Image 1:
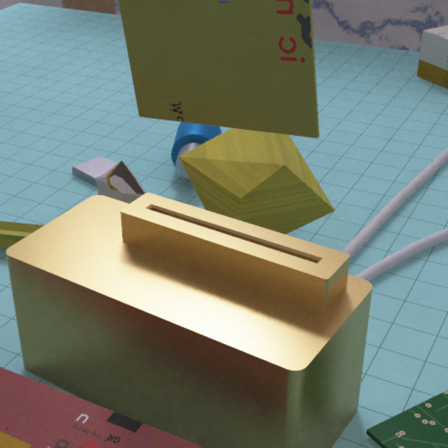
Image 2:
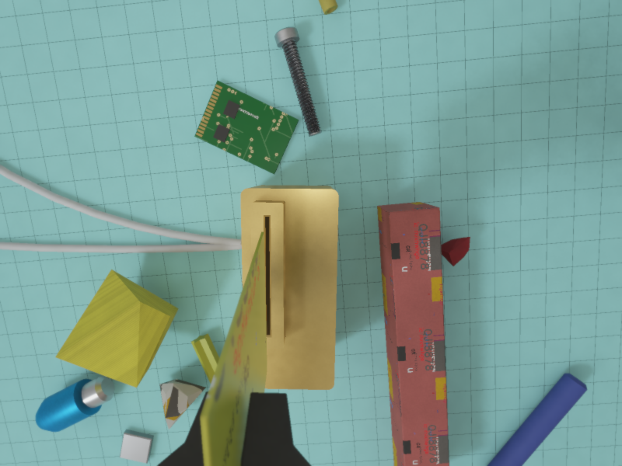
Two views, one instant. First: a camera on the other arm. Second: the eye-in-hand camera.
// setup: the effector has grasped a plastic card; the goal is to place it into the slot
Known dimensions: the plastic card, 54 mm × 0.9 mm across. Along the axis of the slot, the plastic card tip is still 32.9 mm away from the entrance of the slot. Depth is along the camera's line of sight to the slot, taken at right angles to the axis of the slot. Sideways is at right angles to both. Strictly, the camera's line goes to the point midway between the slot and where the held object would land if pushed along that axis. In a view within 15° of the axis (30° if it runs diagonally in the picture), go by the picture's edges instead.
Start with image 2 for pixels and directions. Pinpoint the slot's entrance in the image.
[267, 277]
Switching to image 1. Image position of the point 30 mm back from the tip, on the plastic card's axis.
[208, 10]
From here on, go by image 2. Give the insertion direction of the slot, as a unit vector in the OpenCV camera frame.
[0.02, -0.17, 0.99]
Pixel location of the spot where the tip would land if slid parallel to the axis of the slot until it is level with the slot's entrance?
[274, 278]
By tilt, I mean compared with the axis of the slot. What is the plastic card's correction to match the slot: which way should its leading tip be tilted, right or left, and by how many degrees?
Right, 5 degrees
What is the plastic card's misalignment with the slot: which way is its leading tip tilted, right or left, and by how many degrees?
Left, 5 degrees
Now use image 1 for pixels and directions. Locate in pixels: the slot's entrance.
[228, 231]
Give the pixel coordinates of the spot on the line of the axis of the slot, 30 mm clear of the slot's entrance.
[229, 132]
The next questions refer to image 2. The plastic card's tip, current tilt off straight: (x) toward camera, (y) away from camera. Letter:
x
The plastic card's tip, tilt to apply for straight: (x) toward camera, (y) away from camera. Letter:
y
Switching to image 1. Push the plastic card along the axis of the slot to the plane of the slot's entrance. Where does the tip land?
[222, 235]
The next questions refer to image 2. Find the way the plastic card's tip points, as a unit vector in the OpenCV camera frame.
[-0.03, -0.27, 0.96]
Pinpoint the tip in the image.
[264, 303]
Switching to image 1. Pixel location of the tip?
[222, 126]
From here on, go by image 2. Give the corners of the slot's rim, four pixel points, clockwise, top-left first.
[265, 218], [269, 218], [270, 334], [266, 334]
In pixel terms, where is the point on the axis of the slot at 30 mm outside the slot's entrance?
[257, 300]
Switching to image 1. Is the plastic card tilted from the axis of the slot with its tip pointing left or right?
right
